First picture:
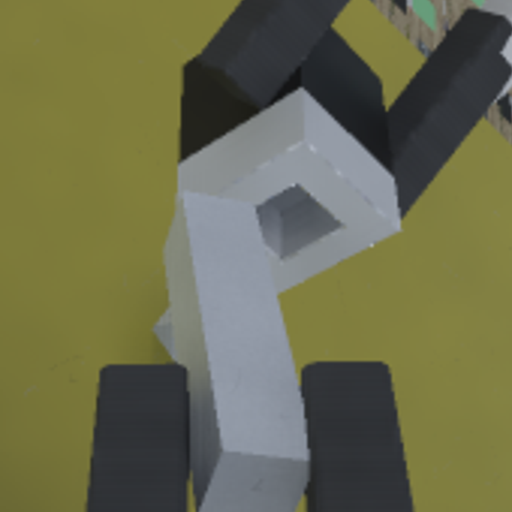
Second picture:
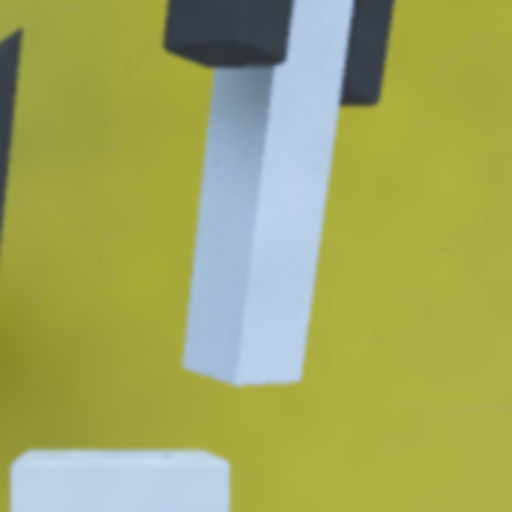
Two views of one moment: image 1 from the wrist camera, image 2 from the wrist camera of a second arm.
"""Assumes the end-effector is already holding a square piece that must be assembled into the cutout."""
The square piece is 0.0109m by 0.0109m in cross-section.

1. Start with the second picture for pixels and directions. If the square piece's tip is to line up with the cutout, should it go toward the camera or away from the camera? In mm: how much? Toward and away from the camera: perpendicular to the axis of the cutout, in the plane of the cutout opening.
toward, 4 mm

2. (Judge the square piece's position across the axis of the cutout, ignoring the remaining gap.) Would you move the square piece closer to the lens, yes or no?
Yes

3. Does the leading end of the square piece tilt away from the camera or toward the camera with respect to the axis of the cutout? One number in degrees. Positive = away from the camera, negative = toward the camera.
12.5

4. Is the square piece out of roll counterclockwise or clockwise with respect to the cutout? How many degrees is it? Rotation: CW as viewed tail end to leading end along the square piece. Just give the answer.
counterclockwise, 33.4°

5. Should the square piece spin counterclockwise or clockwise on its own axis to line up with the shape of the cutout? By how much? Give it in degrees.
clockwise, 33.4°

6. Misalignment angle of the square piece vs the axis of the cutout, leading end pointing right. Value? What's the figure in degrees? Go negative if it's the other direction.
-5.6

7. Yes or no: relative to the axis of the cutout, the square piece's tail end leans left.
no

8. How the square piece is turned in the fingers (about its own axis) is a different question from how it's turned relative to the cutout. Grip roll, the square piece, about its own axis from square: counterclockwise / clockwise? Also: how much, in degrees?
clockwise, 16.1°

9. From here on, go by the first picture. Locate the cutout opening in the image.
[289, 224]

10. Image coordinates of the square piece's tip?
[208, 227]

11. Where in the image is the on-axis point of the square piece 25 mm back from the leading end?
[228, 336]

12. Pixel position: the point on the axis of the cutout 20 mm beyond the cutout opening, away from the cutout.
[293, 322]

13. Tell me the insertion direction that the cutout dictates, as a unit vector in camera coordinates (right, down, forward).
[0.01, -0.75, 0.66]

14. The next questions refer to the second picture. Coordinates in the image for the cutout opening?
[118, 455]

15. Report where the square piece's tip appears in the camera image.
[240, 374]

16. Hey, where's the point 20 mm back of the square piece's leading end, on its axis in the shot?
[259, 218]

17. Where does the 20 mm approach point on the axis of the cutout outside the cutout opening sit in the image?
[118, 300]

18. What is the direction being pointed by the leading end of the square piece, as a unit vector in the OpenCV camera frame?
[-0.08, 0.95, 0.30]

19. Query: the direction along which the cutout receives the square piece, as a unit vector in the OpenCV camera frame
[0.00, 1.00, 0.08]

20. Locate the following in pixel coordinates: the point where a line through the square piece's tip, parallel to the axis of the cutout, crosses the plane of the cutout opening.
[240, 454]

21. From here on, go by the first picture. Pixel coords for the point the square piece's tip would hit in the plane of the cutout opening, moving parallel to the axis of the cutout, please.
[209, 176]

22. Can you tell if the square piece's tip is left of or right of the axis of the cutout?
left

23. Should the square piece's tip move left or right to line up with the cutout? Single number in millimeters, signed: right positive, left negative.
12

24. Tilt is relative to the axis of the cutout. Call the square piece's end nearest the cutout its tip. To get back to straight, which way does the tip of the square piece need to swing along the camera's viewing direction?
Toward the camera

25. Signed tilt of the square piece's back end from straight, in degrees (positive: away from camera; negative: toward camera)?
-11.7°
